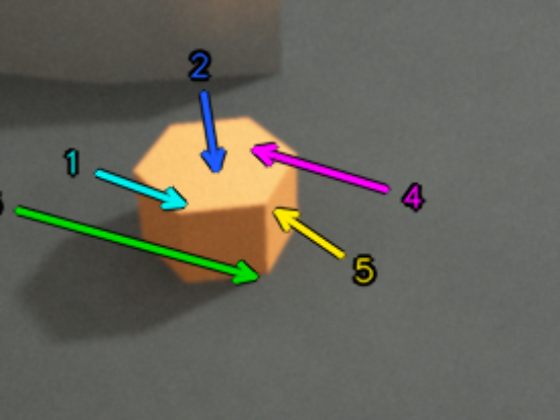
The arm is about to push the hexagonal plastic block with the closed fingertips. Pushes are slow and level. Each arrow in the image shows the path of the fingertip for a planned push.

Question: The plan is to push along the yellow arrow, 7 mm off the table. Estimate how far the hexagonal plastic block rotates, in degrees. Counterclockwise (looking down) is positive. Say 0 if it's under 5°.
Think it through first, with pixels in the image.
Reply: The push goes from (341, 255) to (278, 212).
In the image, it goes mostly left.
The center of mass is at (218, 197). Projected to the push's height, it's at (219, 211).
The push's line passes above the center of mass.
Pushing left, above the center of mass, turns it counterclockwise.
Answer: 23
